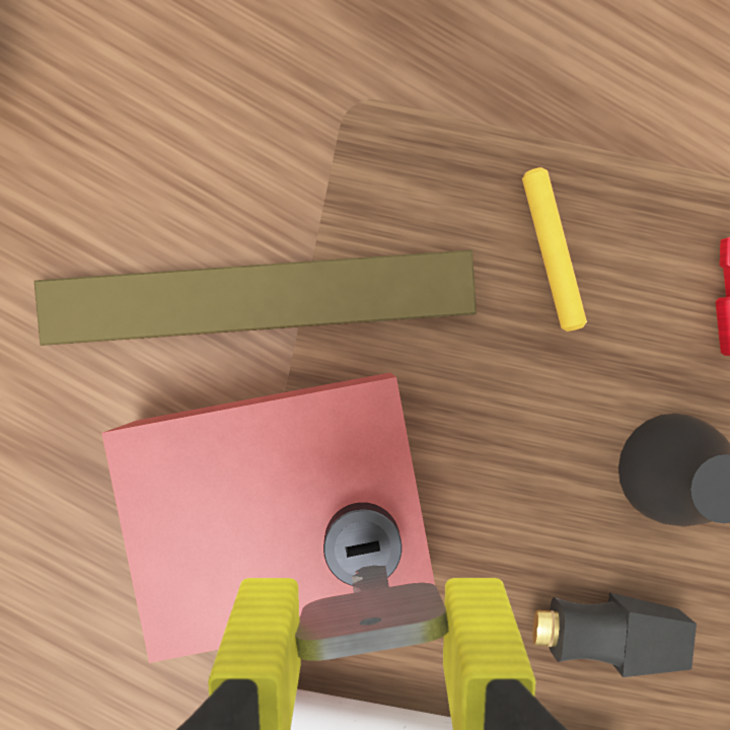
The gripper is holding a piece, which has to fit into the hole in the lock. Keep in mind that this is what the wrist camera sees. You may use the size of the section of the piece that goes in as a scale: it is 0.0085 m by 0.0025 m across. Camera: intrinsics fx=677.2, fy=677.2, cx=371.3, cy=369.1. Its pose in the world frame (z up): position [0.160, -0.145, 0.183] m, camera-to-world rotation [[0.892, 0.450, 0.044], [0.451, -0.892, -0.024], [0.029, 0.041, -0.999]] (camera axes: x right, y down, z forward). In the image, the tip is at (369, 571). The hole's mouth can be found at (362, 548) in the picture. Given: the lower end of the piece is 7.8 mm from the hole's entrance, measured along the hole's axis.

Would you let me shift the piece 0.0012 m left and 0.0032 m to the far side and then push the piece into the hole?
No. That move goes the wrong way. Swing the piece's rear end 6.5° to the far side, pivoting on its tip. Move the piece 0.0012 m left and 0.0032 m to the near side. Then slide it straight in.

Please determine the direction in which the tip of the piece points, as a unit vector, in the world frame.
[0.06, -0.09, -0.99]

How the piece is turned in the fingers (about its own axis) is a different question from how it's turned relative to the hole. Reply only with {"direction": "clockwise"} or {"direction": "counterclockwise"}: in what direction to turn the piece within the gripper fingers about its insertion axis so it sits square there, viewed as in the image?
{"direction": "clockwise"}

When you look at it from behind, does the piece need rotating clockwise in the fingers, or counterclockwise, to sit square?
clockwise

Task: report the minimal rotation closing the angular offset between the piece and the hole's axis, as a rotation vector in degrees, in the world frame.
[5, 4, 0]

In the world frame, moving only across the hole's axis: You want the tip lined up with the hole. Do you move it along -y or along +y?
+y

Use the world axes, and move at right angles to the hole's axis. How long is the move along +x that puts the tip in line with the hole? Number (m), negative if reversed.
-0.0027
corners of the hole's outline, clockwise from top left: (344, 546), (378, 540), (380, 550), (346, 557)
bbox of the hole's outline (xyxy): [344, 540, 380, 557]
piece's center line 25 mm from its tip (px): (370, 598)
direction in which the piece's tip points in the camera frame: [-0.02, 0.07, 1.00]
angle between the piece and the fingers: 18.7°
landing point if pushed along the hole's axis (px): (368, 560)
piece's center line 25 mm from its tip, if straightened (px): (372, 611)
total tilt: 6.5°
